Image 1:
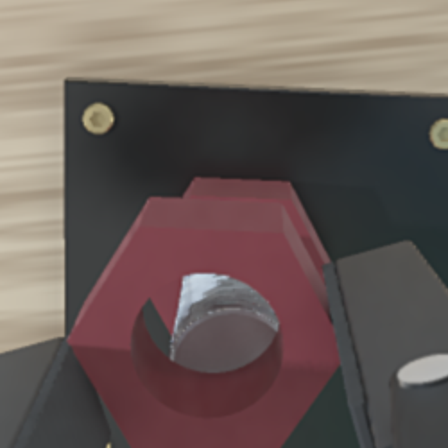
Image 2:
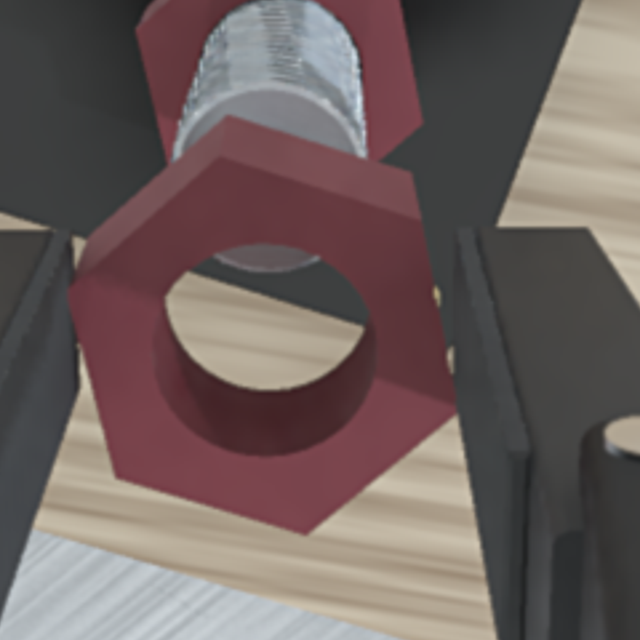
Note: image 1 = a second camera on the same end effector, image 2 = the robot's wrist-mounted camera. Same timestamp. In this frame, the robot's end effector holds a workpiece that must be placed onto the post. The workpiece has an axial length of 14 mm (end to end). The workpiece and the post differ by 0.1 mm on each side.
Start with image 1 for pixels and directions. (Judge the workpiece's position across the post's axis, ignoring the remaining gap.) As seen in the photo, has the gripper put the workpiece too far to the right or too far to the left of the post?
It has put it too far to the left.
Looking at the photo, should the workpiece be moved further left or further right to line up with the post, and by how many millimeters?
Further right, 3.1 mm
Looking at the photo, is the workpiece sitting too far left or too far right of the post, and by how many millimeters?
Too far left, 3.1 mm
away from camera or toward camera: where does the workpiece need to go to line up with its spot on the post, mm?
away from camera, 8.2 mm
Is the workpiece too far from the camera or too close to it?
Too close to the camera, by 8.2 mm.
